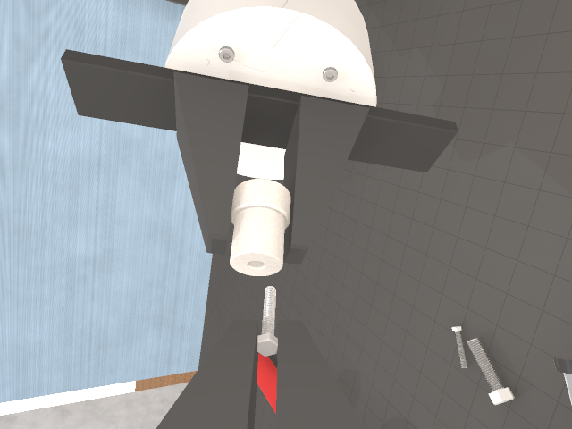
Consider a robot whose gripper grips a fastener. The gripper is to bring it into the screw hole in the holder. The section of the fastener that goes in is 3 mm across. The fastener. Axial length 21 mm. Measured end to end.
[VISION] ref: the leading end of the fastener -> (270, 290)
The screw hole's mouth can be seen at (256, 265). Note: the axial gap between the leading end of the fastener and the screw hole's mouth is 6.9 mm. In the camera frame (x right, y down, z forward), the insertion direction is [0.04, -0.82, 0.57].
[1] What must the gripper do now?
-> Tilt the fastener's tail end 30.0° further from the camera, pivoting on its tip. Move the fastener 4.3 mm to the left. Then guide it straight in.
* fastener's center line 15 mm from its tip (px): (268, 329)
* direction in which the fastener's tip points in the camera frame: [0.00, -0.43, 0.90]
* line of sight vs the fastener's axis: 36.5°
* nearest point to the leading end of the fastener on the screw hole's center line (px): (254, 288)
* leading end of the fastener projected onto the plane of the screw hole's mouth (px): (272, 266)
